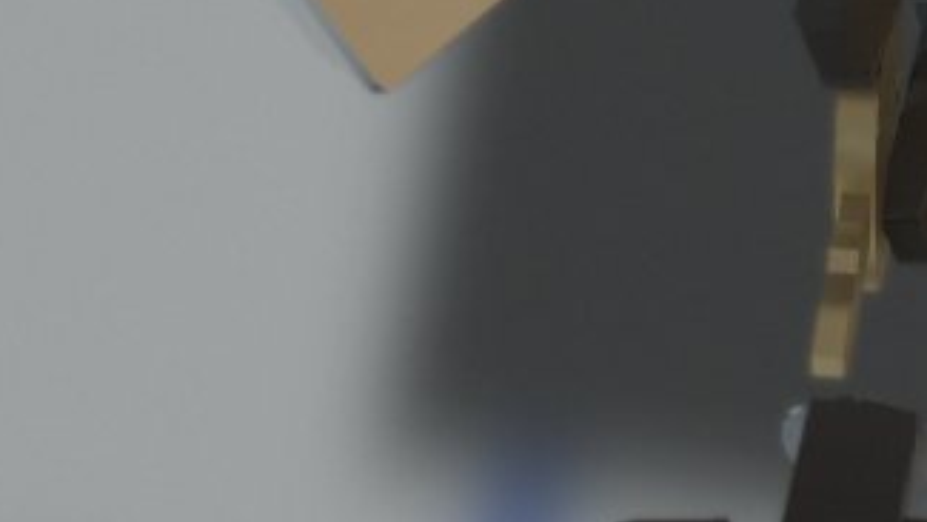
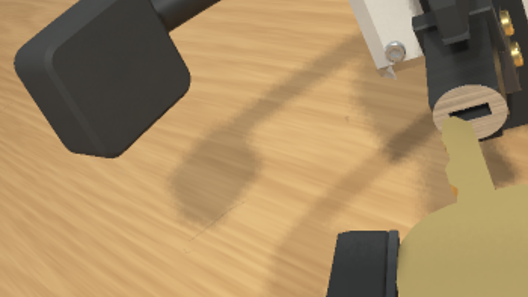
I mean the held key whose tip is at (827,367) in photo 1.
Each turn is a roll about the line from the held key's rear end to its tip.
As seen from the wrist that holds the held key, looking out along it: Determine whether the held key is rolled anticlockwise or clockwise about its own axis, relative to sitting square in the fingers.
Anticlockwise

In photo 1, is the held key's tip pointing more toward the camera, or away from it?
Toward

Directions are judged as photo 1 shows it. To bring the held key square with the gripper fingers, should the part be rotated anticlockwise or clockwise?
Anticlockwise

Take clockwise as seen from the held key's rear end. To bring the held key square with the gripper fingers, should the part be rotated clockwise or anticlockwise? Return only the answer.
Clockwise

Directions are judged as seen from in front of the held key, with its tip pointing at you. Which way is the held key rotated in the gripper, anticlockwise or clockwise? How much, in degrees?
Clockwise, 14.8 deg
